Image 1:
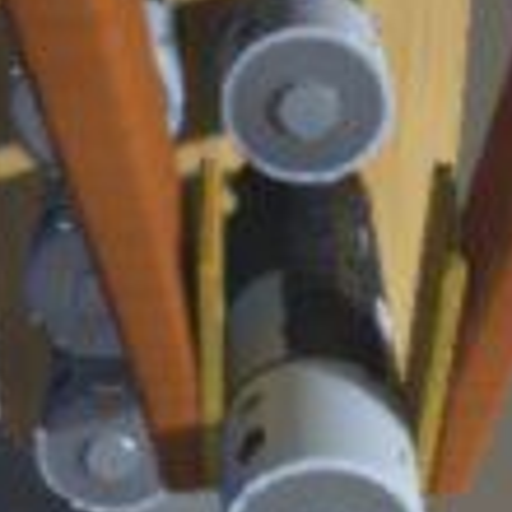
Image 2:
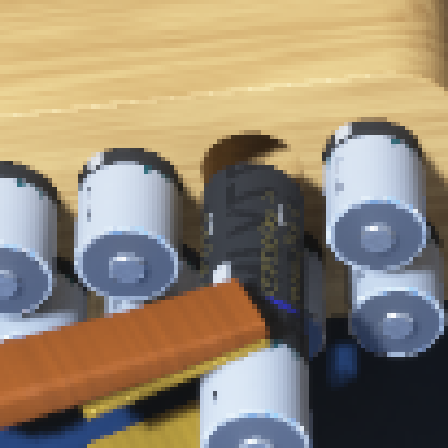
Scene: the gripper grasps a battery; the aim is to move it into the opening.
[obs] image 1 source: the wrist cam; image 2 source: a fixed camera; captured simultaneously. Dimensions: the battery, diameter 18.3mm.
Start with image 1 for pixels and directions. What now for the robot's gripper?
It's lined up and straight, so slide it straight in.
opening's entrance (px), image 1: (296, 211)
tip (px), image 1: (299, 238)
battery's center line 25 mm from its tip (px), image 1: (307, 334)
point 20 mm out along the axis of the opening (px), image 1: (301, 280)
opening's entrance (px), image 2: (252, 171)
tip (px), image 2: (253, 198)
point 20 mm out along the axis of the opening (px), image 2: (253, 242)
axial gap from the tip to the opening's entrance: 8 mm
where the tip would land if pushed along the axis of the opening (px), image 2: (253, 170)
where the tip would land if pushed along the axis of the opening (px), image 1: (297, 212)
